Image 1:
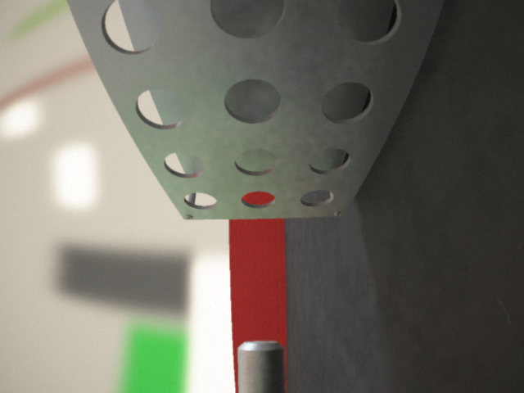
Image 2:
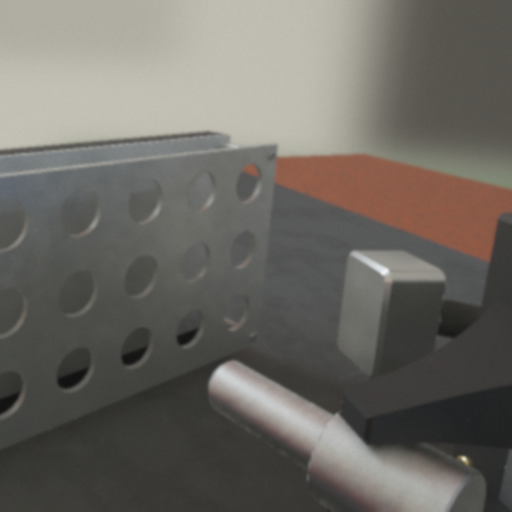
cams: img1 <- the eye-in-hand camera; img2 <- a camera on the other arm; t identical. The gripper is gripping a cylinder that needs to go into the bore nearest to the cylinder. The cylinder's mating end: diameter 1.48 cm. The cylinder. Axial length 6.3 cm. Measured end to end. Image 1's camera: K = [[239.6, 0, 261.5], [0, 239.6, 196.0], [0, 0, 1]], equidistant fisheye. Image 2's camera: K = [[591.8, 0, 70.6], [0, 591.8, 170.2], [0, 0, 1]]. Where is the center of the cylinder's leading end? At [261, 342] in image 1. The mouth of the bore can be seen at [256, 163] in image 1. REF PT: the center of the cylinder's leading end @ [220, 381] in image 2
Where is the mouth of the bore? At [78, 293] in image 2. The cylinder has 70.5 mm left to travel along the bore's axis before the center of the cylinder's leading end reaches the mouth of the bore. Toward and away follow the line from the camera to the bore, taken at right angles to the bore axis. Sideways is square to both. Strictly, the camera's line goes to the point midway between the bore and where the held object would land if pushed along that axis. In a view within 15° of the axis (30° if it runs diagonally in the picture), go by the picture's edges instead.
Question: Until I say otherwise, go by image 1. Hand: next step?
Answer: It's lined up and straight, so guide it straight in.
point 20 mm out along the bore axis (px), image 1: [256, 204]
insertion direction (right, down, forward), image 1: [-0.02, -0.86, 0.51]
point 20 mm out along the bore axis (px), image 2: [111, 313]
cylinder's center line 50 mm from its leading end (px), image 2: [394, 488]
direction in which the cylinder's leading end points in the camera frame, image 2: [-0.57, -0.19, 0.80]
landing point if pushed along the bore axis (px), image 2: [78, 295]
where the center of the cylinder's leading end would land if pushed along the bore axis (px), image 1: [258, 163]
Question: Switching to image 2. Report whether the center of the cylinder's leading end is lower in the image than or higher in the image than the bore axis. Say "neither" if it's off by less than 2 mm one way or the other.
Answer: neither
